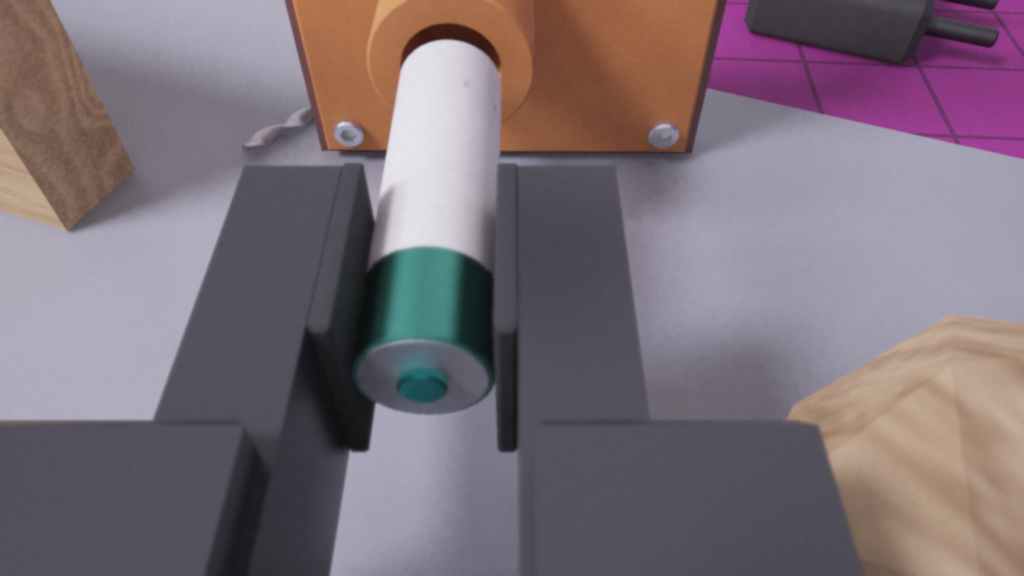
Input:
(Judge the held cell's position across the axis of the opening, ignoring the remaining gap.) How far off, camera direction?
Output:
0.7 mm too close to the camera.

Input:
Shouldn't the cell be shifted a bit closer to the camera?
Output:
No

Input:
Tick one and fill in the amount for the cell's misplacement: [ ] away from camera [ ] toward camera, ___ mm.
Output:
Toward camera, 0.7 mm
